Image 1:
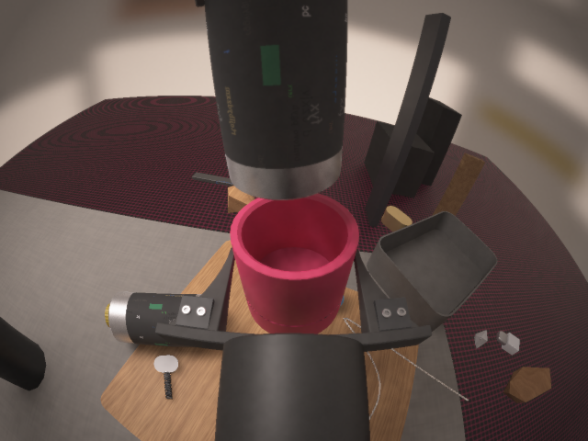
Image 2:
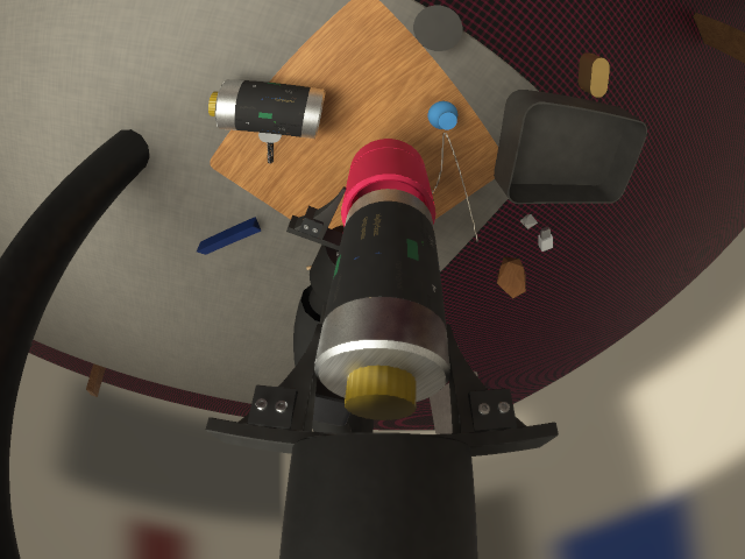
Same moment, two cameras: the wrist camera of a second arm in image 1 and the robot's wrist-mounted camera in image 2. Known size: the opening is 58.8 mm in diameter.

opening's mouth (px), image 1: (294, 226)
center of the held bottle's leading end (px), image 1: (285, 170)
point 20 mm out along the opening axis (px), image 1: (295, 195)
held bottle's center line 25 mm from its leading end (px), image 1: (282, 123)
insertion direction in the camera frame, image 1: [0.00, 0.76, 0.65]
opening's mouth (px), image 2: (388, 216)
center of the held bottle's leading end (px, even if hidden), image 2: (389, 225)
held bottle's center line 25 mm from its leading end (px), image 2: (388, 249)
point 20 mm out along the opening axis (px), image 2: (388, 232)
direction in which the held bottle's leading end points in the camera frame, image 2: [0.07, -0.70, 0.71]
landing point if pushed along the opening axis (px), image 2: (389, 202)
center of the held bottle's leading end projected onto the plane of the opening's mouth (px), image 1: (285, 213)
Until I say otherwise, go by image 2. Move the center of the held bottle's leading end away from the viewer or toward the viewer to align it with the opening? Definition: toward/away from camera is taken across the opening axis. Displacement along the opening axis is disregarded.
away
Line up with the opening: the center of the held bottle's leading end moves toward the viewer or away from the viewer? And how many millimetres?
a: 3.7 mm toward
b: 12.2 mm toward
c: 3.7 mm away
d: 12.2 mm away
d
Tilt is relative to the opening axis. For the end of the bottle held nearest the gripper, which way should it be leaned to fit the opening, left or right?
right
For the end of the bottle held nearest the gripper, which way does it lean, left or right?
left
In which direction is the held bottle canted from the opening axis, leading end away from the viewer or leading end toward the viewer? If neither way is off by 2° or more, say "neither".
neither
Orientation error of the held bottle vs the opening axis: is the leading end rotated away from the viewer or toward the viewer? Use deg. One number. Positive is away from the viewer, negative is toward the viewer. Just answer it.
1
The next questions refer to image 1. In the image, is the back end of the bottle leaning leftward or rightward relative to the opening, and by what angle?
Leftward, 2°
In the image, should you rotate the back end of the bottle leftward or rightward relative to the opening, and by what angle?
Rightward, 2°
